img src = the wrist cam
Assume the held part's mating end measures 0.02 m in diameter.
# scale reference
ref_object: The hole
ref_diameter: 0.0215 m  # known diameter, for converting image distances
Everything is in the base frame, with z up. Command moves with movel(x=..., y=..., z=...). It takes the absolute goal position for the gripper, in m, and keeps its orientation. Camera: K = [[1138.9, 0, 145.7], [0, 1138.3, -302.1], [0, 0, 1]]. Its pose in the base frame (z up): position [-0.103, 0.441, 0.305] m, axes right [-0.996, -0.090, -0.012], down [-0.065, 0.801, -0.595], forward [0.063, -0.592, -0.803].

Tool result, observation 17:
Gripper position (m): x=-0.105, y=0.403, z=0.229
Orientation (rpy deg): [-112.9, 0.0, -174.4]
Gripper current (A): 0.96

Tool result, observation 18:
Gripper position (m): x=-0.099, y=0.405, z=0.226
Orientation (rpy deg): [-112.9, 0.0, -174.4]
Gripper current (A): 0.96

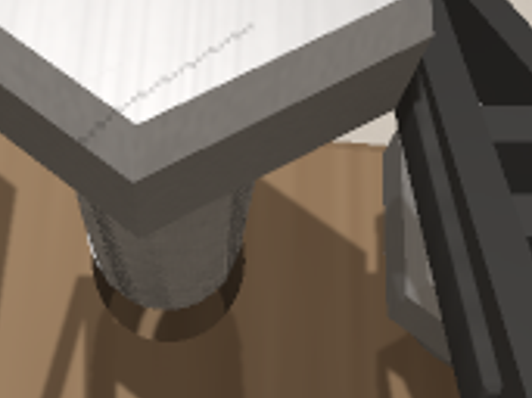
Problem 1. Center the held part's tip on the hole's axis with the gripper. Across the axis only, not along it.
movel(x=-0.099, y=0.405, z=0.226)
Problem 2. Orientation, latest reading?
[-112.9, 0.0, -174.4]
